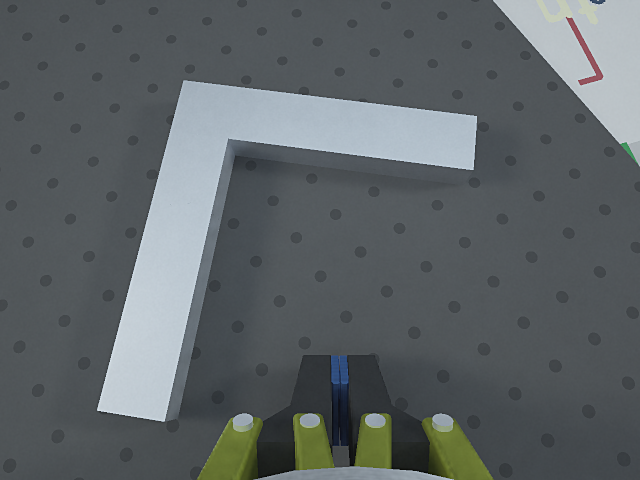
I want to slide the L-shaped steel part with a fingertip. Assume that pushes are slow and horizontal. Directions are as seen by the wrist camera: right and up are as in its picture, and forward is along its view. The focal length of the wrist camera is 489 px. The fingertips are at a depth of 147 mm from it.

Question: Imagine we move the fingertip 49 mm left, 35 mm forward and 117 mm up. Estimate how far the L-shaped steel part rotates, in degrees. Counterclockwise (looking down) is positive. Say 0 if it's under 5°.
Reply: 9
